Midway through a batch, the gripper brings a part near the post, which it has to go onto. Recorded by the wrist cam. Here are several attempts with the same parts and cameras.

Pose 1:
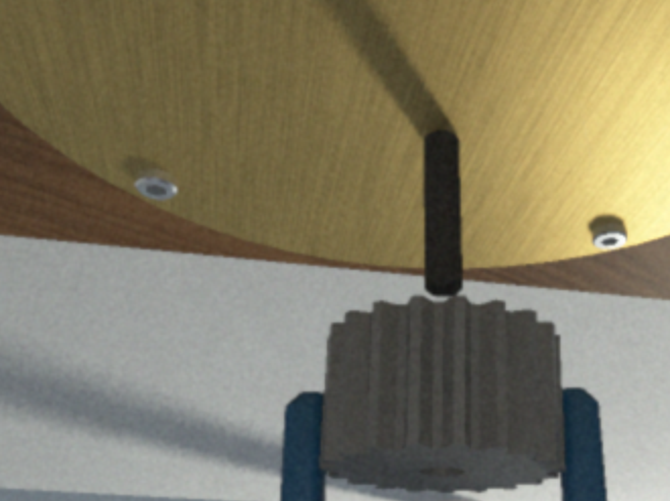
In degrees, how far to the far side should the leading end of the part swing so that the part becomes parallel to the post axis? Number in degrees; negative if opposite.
1.4
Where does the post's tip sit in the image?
[443, 290]

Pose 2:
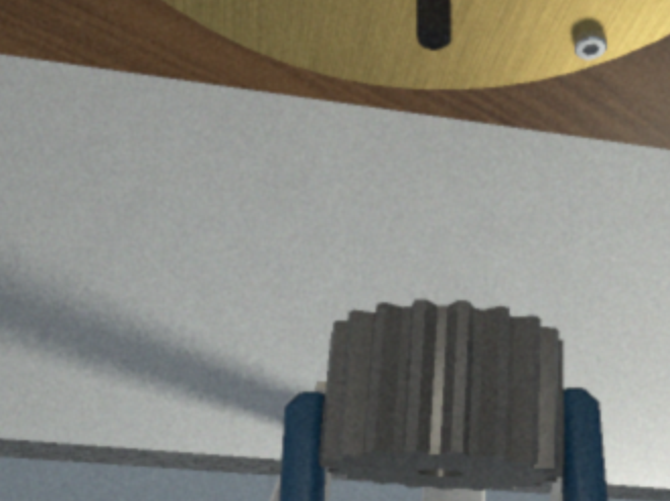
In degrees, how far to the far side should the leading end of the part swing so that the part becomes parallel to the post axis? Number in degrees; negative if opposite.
3.8
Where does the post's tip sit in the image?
[434, 40]

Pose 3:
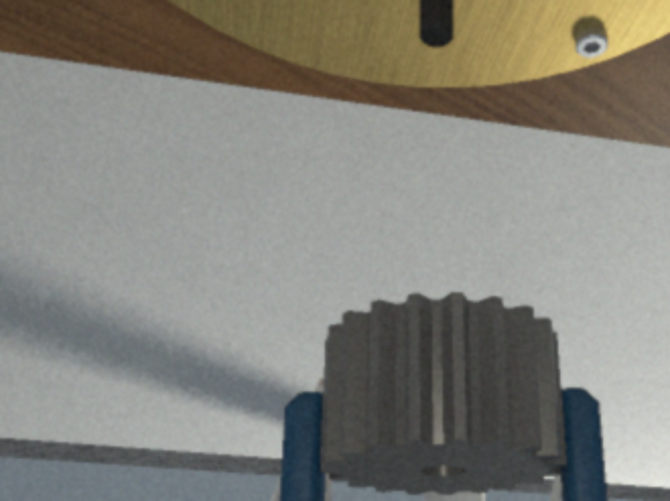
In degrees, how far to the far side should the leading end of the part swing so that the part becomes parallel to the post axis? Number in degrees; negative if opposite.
0.0
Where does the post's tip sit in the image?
[436, 38]

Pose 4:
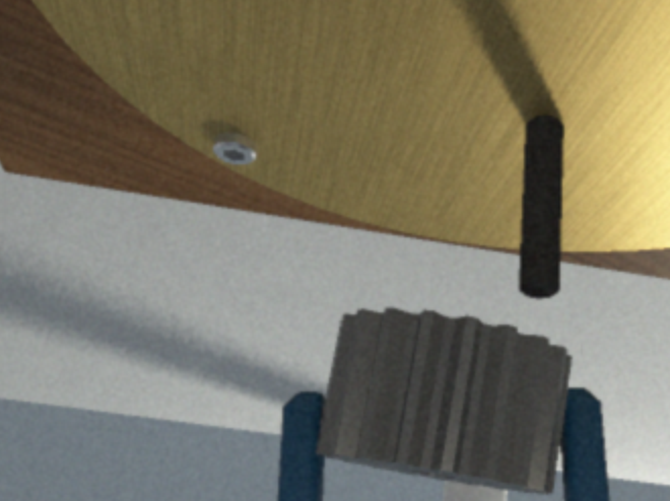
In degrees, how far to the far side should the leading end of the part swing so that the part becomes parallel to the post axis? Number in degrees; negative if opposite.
5.5
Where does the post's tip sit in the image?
[539, 292]
